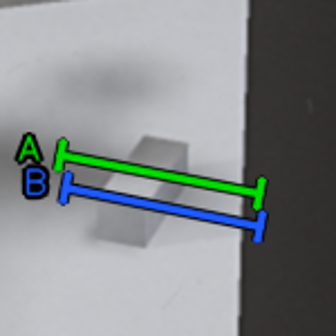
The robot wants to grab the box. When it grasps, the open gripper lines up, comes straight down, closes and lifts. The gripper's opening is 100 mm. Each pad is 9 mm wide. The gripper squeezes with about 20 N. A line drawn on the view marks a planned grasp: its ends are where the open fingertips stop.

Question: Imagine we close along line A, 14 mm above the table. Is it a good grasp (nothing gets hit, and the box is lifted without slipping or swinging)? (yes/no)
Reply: yes
